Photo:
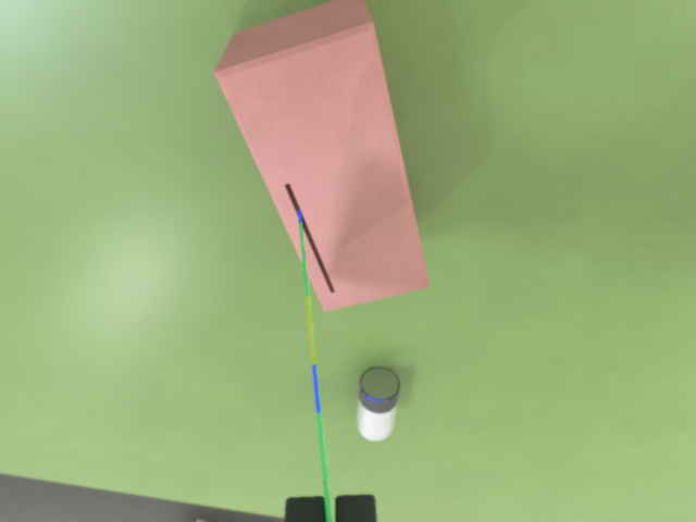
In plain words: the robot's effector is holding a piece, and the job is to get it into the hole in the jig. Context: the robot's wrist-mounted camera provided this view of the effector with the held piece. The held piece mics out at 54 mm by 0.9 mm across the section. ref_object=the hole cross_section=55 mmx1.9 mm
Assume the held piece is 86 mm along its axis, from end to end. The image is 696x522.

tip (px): [304, 258]
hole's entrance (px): [312, 244]
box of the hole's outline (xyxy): [284, 184, 334, 292]
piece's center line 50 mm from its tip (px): [319, 409]
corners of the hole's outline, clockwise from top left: [284, 185], [289, 184], [334, 291], [330, 292]
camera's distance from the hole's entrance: 17.0 cm
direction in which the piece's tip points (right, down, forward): [-0.13, -0.85, 0.51]
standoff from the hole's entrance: 18 mm
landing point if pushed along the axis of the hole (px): [305, 227]
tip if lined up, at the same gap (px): [312, 276]

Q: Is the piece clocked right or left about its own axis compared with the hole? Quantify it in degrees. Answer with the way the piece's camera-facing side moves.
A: right, 15°

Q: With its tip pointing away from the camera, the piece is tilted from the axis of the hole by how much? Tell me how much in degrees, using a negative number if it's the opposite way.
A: -18

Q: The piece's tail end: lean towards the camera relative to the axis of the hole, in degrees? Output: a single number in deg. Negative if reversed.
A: -18

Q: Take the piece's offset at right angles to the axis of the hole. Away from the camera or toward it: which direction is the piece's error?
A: Toward the camera.

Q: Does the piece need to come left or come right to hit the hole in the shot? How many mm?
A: Right, 3 mm

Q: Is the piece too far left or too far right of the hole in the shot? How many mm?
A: Left, 3 mm
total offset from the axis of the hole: 8 mm
